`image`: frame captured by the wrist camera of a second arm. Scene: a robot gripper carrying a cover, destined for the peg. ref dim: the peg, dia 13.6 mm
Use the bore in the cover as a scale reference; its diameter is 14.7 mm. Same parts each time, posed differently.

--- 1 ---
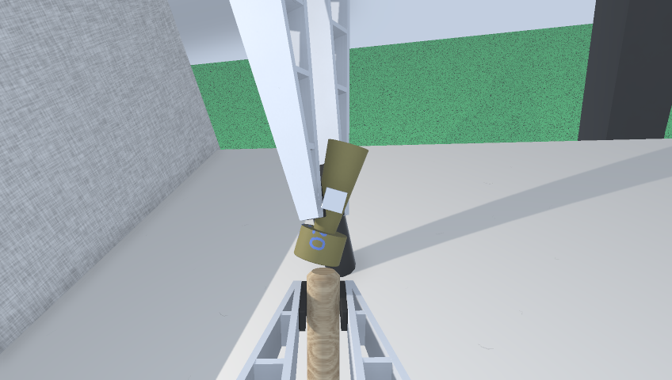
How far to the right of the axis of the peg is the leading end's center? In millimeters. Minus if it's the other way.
-2.8

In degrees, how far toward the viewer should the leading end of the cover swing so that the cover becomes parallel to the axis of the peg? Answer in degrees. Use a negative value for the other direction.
-5
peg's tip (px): [323, 271]
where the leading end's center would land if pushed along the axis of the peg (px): [316, 269]

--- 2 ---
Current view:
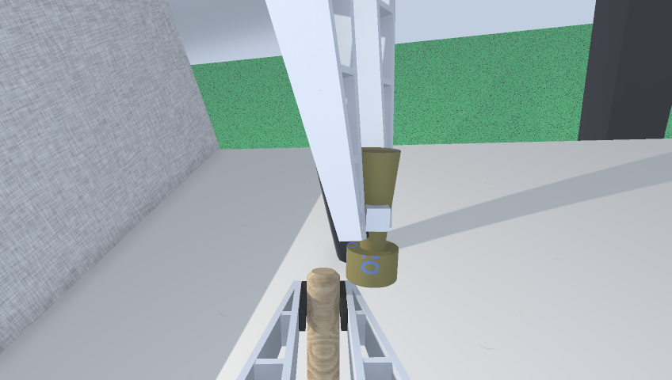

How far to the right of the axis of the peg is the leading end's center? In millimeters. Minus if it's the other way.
18.8

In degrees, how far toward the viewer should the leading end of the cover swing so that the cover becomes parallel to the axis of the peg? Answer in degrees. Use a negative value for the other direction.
5
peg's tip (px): [323, 271]
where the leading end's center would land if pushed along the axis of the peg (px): [371, 280]

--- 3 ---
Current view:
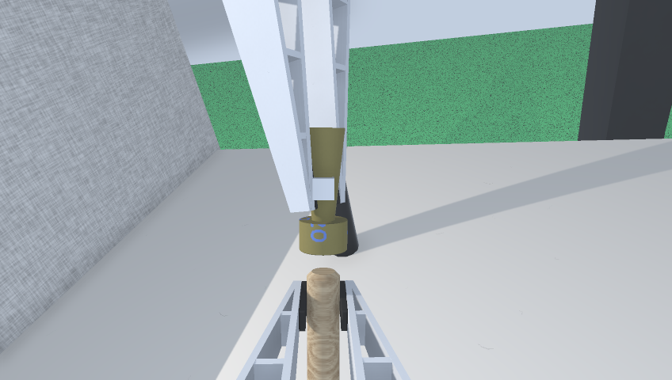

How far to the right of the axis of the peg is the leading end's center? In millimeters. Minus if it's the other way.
0.0

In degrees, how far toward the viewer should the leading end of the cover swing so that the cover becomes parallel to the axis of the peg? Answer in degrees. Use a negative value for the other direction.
0
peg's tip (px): [323, 271]
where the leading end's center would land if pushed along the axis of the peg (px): [323, 271]

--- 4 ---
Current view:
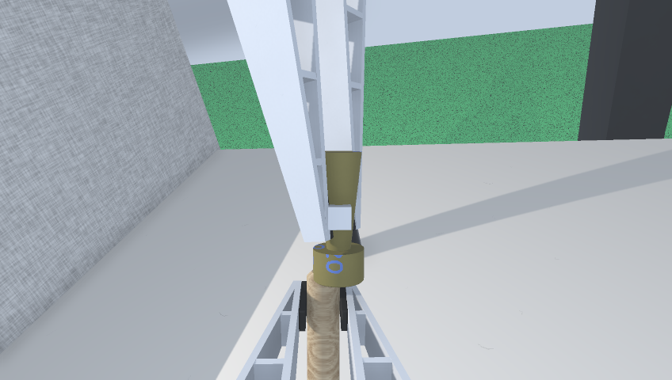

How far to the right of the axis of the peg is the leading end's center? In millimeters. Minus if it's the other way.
6.0

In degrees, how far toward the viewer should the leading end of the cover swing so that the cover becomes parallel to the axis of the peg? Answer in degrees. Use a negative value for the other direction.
1
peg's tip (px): [323, 271]
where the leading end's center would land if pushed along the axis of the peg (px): [338, 279]

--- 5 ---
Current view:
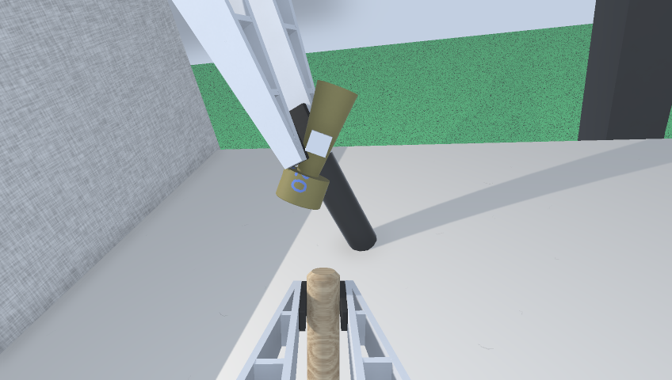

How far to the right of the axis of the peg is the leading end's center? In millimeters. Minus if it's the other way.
-10.3

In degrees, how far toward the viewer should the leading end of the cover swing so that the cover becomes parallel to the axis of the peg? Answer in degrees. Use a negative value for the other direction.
3
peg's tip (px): [323, 271]
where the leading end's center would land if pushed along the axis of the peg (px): [298, 266]

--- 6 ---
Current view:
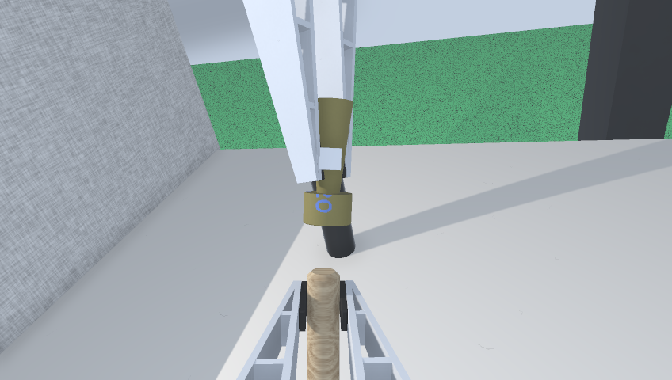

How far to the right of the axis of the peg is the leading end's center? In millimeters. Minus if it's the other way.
1.5

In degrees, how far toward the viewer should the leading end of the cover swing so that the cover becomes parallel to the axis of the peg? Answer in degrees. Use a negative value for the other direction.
-3
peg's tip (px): [323, 271]
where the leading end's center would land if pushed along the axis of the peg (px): [327, 270]

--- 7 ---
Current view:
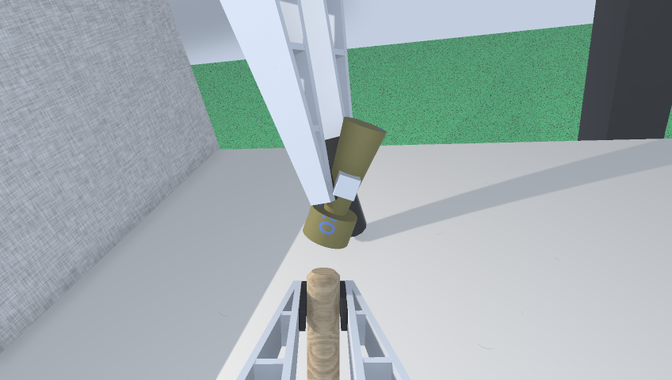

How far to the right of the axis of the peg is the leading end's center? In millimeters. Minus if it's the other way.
0.8

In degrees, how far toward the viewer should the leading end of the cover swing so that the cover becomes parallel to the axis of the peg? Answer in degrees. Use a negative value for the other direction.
11
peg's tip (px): [323, 271]
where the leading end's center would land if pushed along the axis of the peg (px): [325, 269]

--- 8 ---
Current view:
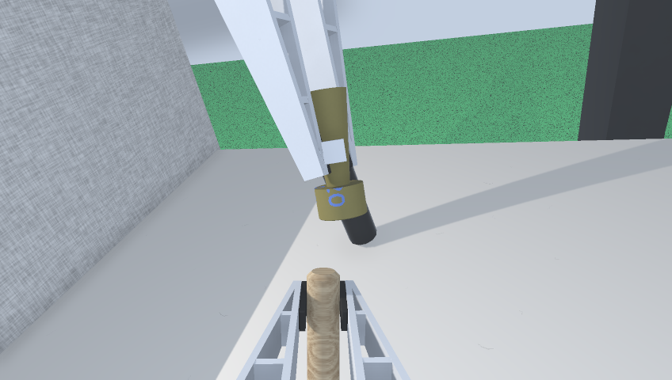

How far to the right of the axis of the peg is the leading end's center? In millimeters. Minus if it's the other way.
8.0

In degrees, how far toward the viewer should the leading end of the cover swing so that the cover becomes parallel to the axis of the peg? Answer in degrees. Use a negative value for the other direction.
1
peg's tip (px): [323, 271]
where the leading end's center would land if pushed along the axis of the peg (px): [342, 272]
